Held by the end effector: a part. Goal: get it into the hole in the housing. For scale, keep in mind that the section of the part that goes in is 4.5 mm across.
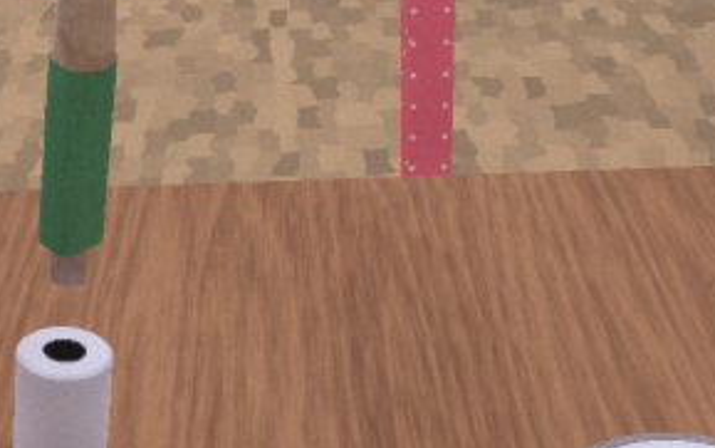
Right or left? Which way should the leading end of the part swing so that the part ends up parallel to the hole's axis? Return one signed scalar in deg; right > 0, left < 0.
1
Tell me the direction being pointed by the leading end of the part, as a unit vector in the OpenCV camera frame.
[-0.09, 0.77, 0.63]
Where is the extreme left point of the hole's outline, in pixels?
[42, 349]
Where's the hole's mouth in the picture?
[64, 350]
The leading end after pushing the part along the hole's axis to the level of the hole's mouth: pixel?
[64, 349]
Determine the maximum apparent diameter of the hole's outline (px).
44 px
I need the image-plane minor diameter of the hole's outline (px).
24 px
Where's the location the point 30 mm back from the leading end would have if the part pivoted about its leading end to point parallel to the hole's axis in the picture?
[80, 24]
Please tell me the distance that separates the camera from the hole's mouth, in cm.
21.8 cm
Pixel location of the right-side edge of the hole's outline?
[87, 351]
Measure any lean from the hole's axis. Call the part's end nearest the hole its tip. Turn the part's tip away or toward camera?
toward
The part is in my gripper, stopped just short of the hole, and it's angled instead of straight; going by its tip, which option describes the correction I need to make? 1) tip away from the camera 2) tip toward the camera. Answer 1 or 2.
2
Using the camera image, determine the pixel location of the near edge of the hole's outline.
[64, 362]
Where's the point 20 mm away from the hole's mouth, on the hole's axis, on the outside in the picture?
[72, 196]
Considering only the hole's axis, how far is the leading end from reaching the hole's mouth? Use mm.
9.8 mm
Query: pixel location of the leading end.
[68, 276]
